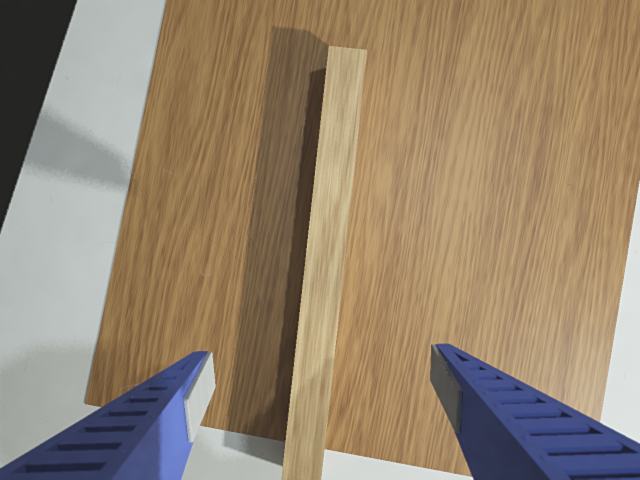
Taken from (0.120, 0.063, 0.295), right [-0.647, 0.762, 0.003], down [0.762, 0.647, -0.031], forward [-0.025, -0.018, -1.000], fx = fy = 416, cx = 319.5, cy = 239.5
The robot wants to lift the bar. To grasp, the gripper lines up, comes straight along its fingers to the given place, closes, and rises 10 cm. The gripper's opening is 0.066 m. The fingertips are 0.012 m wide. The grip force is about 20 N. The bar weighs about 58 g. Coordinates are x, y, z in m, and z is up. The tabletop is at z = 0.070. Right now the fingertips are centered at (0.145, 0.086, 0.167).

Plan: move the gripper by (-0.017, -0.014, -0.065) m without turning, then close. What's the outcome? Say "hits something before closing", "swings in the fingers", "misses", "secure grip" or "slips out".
misses

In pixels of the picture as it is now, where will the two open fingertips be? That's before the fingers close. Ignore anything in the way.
(251, 281) and (393, 276)

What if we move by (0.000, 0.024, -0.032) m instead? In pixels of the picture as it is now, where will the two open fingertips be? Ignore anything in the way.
(283, 386) and (456, 381)
